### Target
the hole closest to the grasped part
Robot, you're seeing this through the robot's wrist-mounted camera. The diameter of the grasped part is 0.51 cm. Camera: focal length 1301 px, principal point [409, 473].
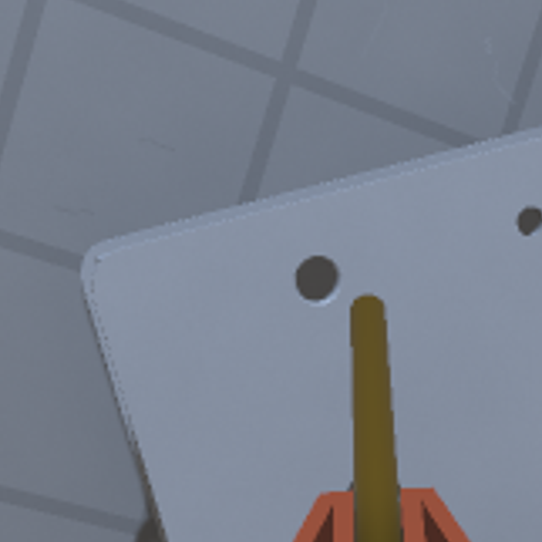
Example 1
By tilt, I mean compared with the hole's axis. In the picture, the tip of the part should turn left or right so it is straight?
left
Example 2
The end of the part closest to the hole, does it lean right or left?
It leans right.
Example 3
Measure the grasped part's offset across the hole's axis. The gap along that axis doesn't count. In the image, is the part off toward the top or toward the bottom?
Bottom
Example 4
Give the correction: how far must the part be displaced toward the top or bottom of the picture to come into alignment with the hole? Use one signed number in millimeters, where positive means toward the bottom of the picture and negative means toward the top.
-3.1 mm
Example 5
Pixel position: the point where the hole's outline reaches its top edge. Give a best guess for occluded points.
[317, 258]
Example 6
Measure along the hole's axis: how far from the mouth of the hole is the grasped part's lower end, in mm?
Unclear when looking along the axis: probably 7 to 28 mm. A look from the side would settle it.
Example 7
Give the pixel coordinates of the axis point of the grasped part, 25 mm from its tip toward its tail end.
[372, 399]
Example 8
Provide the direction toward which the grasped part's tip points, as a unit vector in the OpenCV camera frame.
[-0.05, -0.56, 0.83]
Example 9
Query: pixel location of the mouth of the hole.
[318, 280]
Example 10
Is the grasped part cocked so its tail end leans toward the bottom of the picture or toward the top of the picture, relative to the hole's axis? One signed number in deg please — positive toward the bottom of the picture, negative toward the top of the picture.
21.5
